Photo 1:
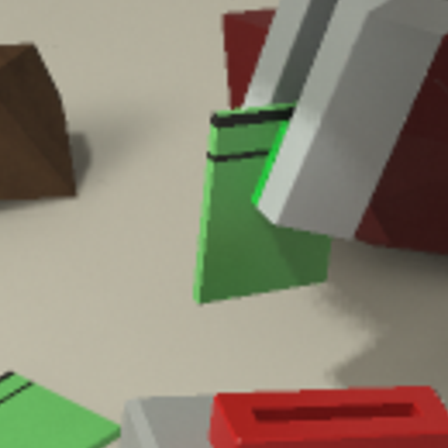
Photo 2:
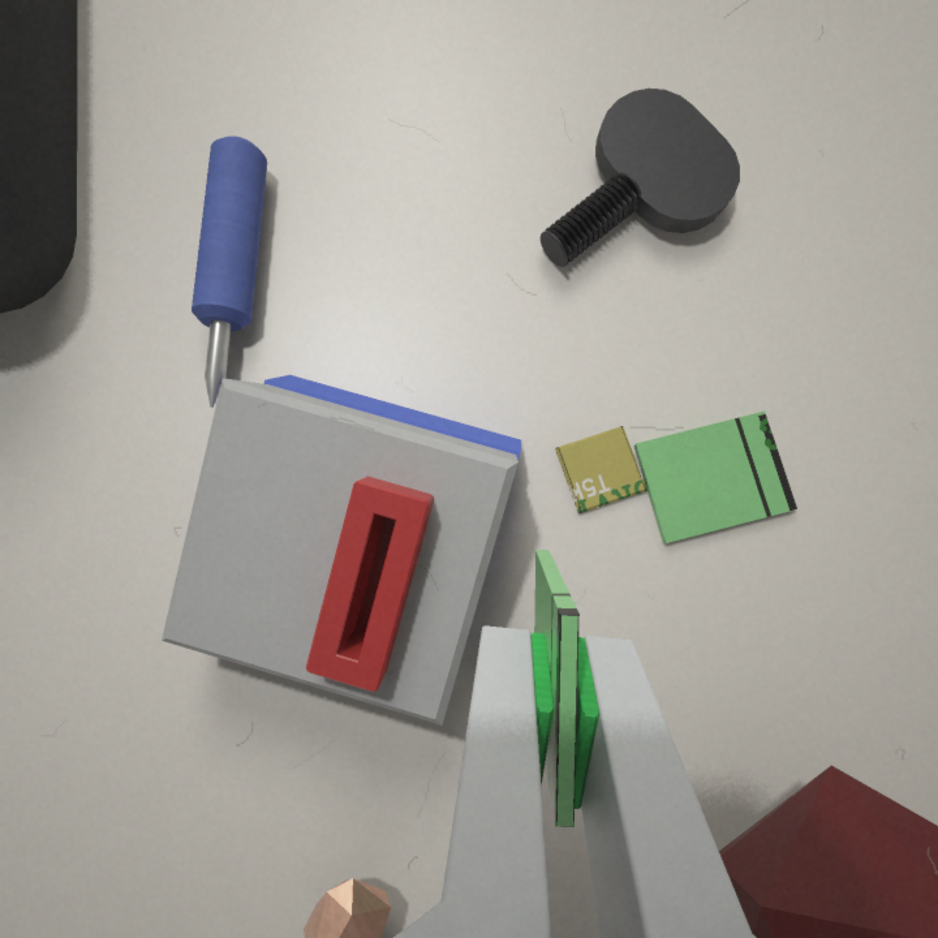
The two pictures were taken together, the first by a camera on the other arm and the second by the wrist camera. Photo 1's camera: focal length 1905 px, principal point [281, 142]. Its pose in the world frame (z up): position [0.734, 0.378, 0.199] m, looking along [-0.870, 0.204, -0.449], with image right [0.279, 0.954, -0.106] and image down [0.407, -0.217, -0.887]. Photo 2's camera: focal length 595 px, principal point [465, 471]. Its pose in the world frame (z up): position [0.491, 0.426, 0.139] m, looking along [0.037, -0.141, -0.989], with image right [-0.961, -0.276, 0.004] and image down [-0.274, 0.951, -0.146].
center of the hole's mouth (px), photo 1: [337, 411]
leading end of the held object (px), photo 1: [260, 291]
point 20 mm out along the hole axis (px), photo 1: [357, 292]
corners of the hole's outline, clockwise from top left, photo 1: [251, 407], [413, 401], [422, 414], [258, 421]
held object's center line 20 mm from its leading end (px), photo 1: [273, 177]
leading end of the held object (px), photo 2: [540, 622]
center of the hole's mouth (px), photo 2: [365, 588]
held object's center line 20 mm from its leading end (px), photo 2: [554, 675]
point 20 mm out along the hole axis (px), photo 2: [332, 630]
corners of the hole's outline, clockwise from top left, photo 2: [374, 514], [395, 520], [357, 661], [336, 655]
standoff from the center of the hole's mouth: 4 mm
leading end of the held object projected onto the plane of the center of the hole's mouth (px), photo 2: [539, 613]
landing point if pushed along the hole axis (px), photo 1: [256, 315]
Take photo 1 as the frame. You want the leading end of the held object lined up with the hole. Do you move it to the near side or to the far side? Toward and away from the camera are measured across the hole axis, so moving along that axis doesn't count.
near side
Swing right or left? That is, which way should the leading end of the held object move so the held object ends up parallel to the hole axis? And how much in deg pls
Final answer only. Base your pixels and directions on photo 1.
1° left
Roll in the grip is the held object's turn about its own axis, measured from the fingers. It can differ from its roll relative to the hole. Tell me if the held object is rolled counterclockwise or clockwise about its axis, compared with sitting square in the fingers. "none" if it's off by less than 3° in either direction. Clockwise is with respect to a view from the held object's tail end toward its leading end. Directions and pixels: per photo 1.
counterclockwise
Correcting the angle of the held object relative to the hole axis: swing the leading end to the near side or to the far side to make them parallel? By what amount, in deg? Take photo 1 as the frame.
1° to the far side
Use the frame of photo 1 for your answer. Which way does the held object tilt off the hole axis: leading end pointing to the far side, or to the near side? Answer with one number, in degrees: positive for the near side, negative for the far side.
1
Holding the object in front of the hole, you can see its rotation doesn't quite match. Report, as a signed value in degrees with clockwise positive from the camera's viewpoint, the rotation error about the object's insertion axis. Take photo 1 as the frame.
-15 degrees
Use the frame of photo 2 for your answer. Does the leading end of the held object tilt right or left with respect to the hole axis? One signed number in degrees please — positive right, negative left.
-1
